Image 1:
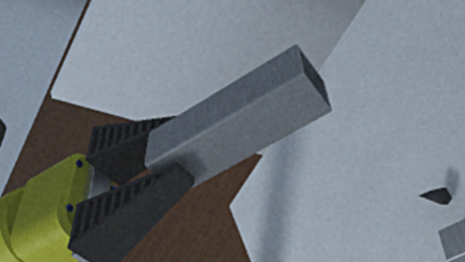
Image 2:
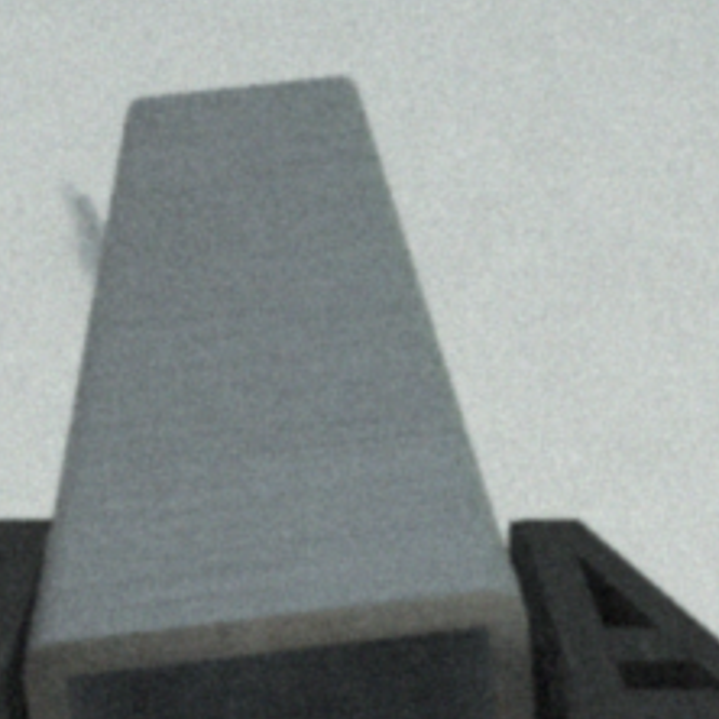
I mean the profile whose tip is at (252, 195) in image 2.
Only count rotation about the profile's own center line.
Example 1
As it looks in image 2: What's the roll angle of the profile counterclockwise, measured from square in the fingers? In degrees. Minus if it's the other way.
6
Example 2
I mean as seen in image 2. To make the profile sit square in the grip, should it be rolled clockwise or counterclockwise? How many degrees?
Clockwise, 6°
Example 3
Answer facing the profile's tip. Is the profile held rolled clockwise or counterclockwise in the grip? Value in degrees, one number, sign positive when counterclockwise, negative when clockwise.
-6
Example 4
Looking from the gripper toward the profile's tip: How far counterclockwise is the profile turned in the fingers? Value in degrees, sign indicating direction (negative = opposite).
6
